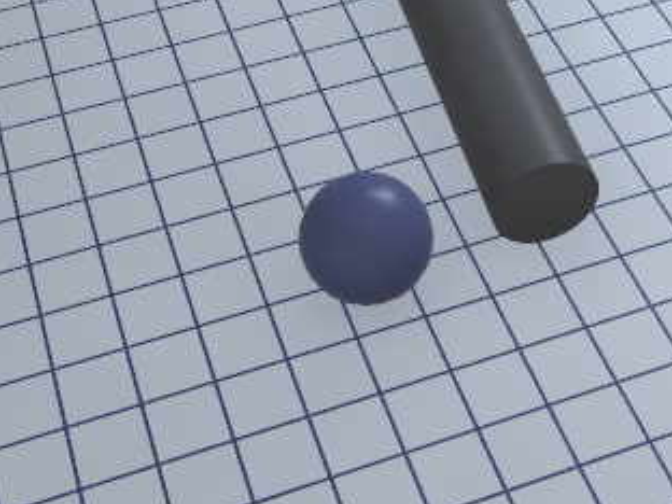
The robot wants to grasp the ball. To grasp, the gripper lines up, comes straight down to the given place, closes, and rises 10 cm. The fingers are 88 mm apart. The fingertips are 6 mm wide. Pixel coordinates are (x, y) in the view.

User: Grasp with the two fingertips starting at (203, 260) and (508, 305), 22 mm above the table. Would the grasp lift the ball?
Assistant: No.
